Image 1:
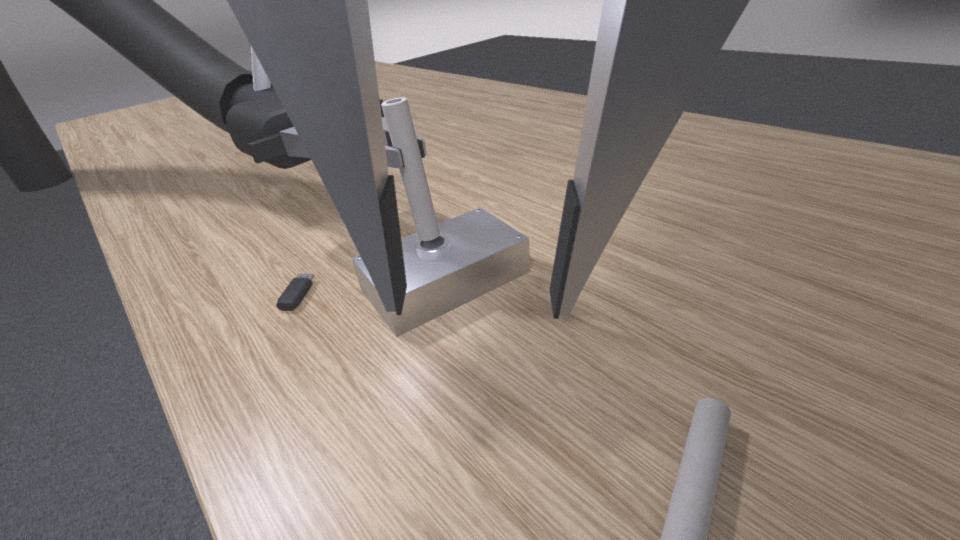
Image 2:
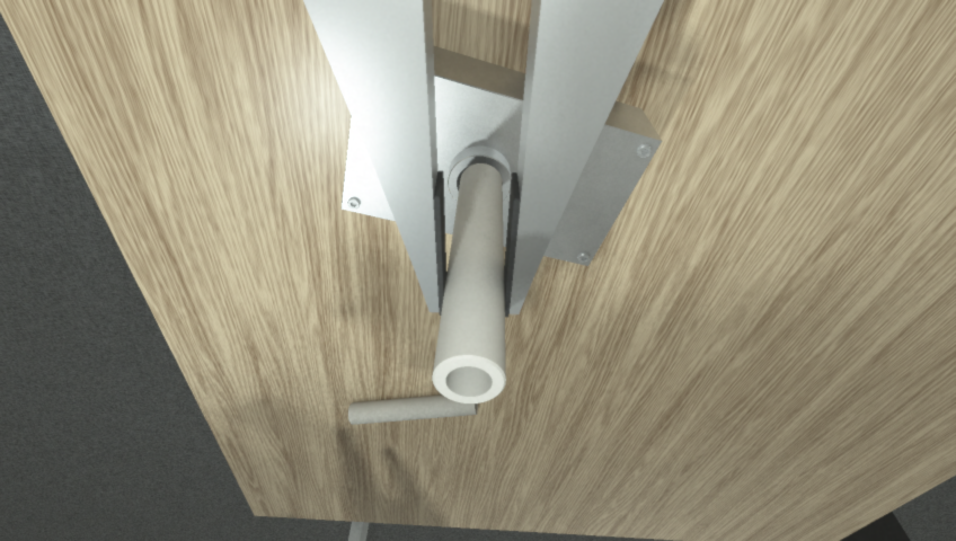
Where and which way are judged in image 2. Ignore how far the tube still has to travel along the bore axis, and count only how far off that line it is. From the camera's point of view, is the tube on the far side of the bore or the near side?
The near side
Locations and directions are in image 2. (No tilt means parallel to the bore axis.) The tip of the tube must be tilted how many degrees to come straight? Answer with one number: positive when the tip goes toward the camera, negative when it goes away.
+4.2°
